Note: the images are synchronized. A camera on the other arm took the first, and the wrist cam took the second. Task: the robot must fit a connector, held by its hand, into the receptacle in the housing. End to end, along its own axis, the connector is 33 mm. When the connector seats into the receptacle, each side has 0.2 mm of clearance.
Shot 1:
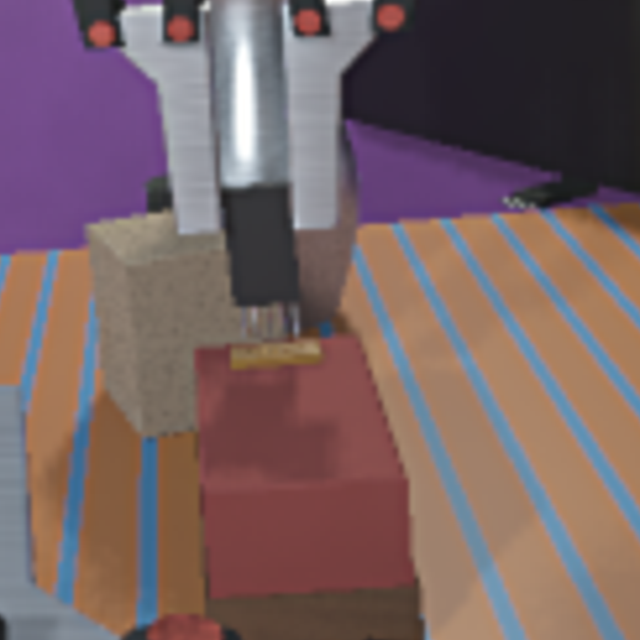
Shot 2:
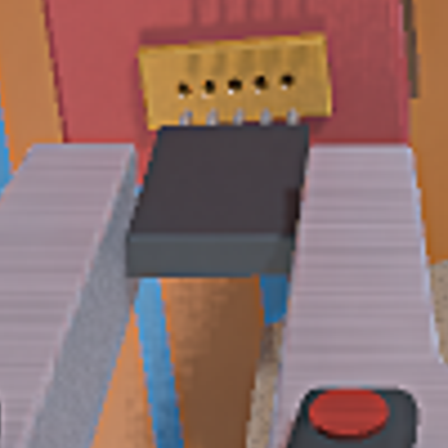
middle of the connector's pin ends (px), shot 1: (271, 335)
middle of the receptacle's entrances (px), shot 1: (275, 349)
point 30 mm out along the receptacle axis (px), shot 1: (264, 208)
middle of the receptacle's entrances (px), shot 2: (234, 86)
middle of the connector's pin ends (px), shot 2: (239, 114)
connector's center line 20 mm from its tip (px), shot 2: (225, 194)
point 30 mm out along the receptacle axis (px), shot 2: (201, 227)
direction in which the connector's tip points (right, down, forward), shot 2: [-0.04, -0.22, 0.97]
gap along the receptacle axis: 2.4 mm
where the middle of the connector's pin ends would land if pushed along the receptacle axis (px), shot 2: (241, 104)
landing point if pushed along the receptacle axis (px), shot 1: (272, 346)
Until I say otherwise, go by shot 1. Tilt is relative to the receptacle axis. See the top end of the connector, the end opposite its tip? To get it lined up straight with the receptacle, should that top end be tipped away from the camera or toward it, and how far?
Away from the camera, 3.3 degrees.
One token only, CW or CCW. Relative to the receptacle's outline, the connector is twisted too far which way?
CW
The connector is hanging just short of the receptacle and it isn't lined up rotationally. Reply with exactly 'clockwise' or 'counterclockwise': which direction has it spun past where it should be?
clockwise
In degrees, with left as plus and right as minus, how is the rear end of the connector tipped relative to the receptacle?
+1.8°
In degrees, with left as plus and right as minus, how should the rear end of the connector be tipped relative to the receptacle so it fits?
-1.8°
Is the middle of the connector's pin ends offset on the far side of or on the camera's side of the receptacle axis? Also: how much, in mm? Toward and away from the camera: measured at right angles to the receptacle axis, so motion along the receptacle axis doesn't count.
far side, 2.0 mm
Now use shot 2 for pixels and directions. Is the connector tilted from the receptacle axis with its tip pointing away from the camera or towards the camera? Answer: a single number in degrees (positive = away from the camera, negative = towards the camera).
3.7
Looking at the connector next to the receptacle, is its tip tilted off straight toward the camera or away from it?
Its tip is tilted off away from the camera.
